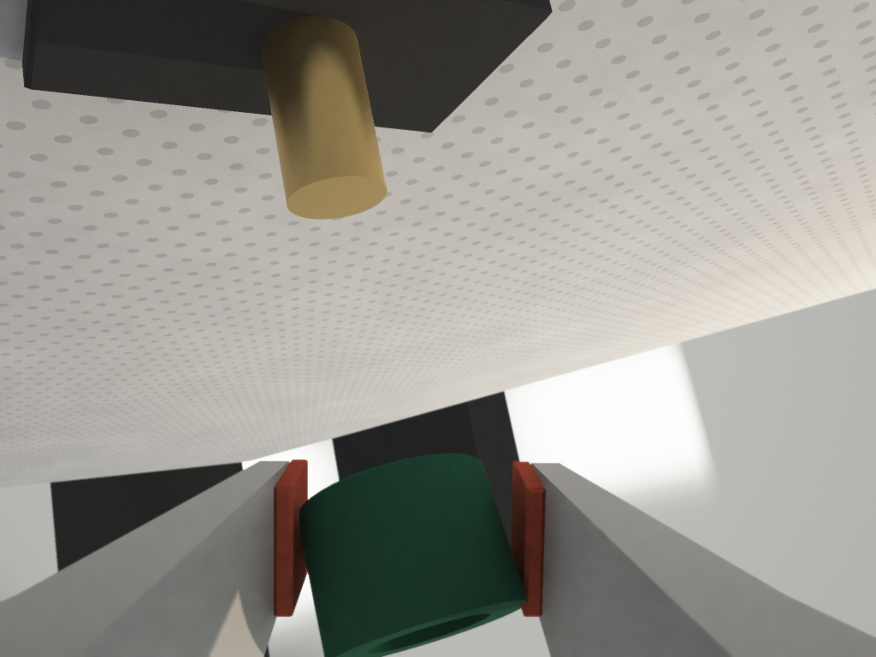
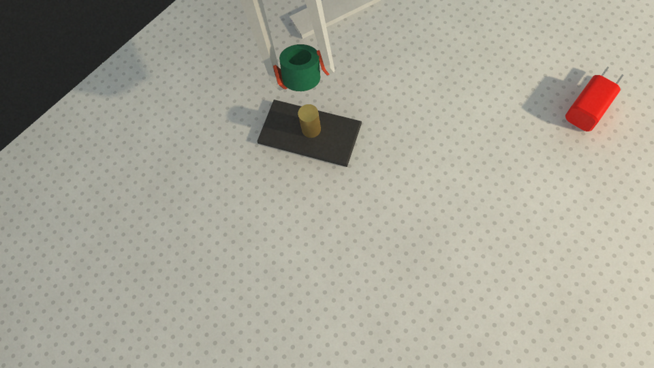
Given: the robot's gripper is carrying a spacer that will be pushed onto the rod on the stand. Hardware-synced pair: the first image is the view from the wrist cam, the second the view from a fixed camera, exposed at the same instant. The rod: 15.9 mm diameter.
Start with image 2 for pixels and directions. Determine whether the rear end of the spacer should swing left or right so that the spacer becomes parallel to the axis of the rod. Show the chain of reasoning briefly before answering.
Leading end at [301, 78]
10 mm back along its center line: [300, 67]
If it were straight, that would be at [299, 70]
The difference has a component of 1.1 px right
At about 1.44 px/mm, that's 1.1 / 1.44 = 0.8 mm
Its rear end leans asin(0.8 / 10) = 5° that way, so its leading end points left
Final answer: Left
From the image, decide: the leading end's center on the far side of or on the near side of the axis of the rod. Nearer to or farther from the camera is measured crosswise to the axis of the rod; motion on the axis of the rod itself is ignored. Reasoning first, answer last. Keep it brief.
Image 2: leading end at [301, 78], rod at [308, 113]
Image 1: leading end at [392, 492], rod at [337, 198]
Let g be the gap along the axis, d the offset away from image 2's camera, and s the offset to the right in image 2
s ≈ 0.2 mm
In image 2 it looks 24.6 mm out along the axis: 0.5 g + 0.87 d = 24.6
In image 1 it looks 41.4 mm out along the axis: 0.92 g - 0.4 d - 0.01 s = 41.4
Solving: g = 45.8 mm, d = 1.9 mm
Final answer: Far side
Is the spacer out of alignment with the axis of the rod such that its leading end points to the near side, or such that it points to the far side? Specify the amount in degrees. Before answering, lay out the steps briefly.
Leading end at [301, 78]
10 mm back along its center line: [300, 67]
If it were straight, that would be at [299, 70]
The difference has a component of 3.1 px to the far side
At about 1.22 px/mm, that's 3.1 / 1.22 = 2.5 mm
Its rear end leans asin(2.5 / 10) = 14° that way, so its leading end points to the near side
Final answer: 14° to the near side
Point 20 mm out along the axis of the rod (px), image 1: [359, 320]
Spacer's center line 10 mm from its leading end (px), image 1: [410, 562]
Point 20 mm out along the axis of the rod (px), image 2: [305, 99]
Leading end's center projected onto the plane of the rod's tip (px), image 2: [307, 110]
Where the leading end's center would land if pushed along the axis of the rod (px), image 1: [337, 193]
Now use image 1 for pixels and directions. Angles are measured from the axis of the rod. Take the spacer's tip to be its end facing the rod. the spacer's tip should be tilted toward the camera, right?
yes
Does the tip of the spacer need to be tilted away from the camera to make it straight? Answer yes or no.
no
